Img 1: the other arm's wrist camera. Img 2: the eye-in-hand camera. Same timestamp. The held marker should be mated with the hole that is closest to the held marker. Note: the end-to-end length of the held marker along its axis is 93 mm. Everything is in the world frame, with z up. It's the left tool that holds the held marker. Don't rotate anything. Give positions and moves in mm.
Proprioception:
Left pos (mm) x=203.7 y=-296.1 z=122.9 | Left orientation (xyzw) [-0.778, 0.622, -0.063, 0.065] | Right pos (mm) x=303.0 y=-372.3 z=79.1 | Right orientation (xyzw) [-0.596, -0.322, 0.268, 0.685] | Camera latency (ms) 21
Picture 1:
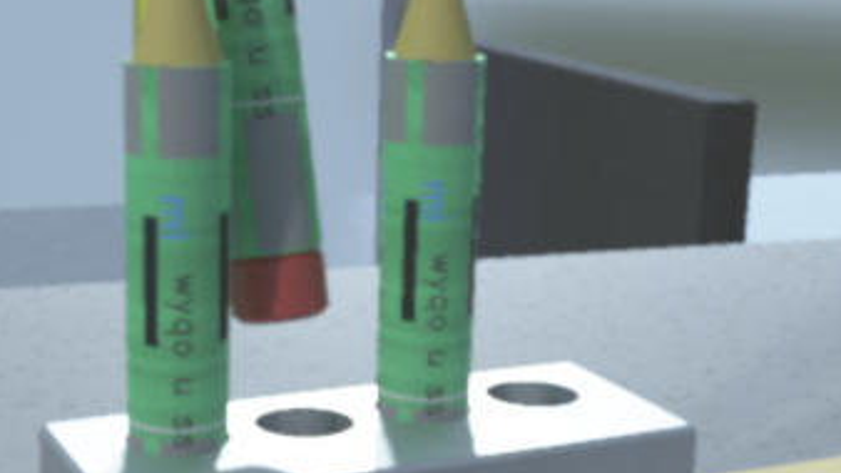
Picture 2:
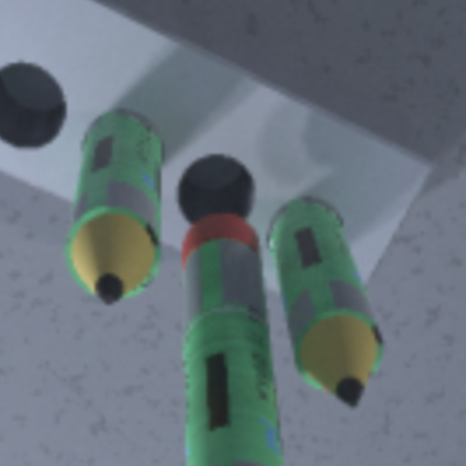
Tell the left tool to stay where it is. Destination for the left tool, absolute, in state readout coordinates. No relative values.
x=203.7 y=-296.1 z=122.9
